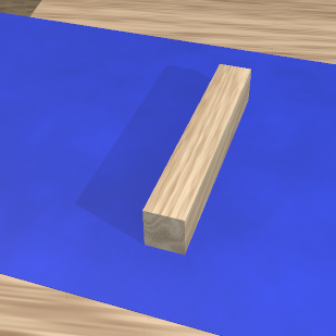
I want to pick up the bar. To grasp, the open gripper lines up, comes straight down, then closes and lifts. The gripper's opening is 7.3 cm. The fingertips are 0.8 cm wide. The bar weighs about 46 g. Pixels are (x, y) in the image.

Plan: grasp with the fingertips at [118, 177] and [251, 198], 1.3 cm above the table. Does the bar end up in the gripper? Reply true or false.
true
